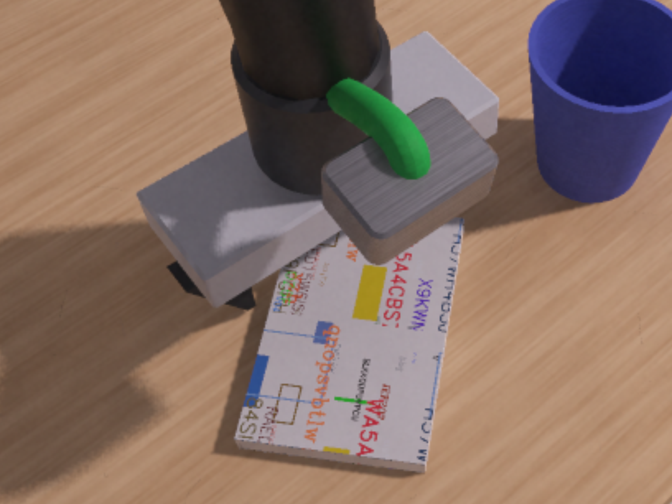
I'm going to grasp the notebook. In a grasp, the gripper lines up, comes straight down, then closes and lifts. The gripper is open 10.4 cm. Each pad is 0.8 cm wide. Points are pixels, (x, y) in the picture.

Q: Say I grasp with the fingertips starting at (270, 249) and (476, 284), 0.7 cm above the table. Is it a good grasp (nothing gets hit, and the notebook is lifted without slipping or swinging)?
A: Yes.
